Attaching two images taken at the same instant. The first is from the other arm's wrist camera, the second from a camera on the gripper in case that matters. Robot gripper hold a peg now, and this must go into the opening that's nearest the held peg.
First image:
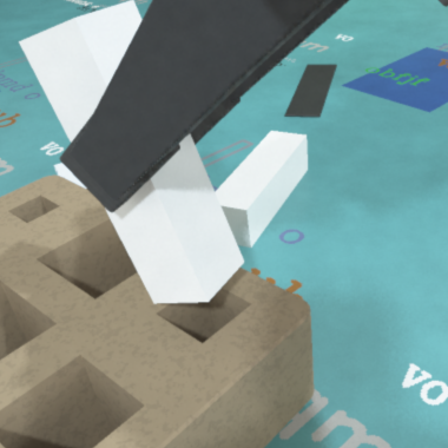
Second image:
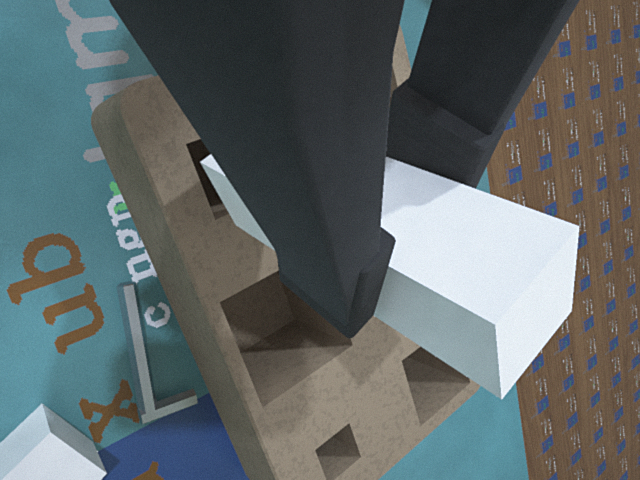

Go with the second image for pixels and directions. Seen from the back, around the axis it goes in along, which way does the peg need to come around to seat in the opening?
Clockwise
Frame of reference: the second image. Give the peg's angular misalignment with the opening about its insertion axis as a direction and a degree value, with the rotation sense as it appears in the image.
anticlockwise 15.4 deg
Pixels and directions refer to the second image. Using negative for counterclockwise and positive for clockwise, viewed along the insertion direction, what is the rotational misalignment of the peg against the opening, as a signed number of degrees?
-15.4°
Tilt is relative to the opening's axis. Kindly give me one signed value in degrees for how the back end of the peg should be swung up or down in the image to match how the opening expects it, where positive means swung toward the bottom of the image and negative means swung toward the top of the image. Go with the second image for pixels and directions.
-17.6°
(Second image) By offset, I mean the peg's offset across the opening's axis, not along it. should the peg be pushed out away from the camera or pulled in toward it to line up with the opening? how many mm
pushed out away from the camera, 0.6 mm
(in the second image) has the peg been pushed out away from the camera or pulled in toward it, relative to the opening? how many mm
pulled in toward the camera, 0.6 mm
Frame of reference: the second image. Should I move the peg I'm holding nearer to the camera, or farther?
I should move it farther.
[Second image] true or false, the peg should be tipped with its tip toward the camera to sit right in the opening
false
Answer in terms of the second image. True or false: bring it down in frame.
False
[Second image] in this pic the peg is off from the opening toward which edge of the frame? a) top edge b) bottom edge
b
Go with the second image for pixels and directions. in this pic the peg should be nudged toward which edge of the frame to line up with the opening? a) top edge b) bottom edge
a
